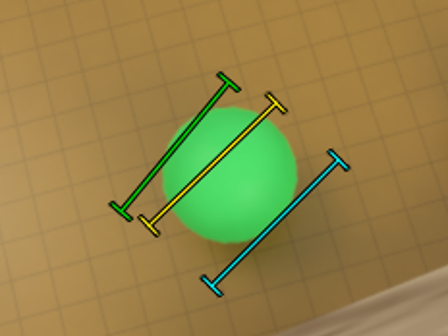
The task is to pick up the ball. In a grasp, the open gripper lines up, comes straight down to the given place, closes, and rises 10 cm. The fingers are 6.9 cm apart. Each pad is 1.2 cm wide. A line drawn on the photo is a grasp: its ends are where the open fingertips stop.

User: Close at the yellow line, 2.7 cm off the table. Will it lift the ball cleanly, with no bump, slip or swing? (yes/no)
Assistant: yes
